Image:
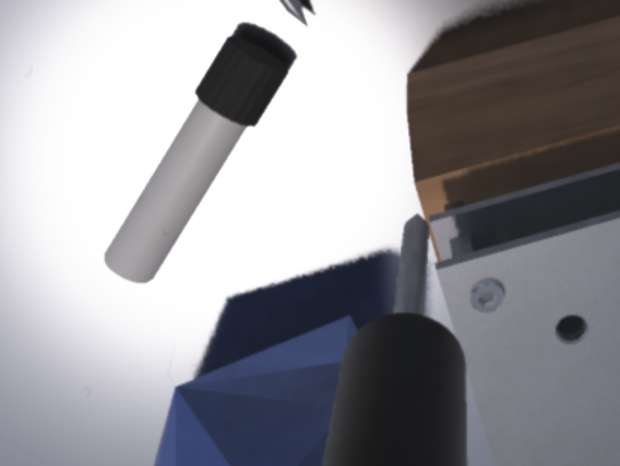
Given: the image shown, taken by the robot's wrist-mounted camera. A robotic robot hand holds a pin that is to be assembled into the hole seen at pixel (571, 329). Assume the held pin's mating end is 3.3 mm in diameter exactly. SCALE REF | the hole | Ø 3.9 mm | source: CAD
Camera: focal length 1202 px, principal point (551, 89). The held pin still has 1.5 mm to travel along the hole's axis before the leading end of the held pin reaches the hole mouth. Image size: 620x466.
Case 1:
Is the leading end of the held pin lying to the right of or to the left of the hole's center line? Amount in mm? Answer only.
16 mm left
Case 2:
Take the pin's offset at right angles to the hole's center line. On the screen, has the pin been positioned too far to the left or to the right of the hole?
It has been positioned too far to the left.
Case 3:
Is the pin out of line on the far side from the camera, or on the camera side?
On the camera side, 23 mm.
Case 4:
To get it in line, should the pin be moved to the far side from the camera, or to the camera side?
To the far side from the camera, 23 mm.
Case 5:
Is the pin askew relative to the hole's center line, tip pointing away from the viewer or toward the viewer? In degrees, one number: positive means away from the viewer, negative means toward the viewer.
+4.4
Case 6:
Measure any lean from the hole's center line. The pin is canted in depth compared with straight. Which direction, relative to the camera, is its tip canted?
Away from the camera
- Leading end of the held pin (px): (417, 215)
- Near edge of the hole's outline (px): (569, 317)
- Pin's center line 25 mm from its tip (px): (410, 298)
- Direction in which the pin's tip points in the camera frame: [-0.08, -0.26, 0.96]
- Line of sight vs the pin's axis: 21.2°
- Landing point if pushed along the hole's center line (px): (417, 210)
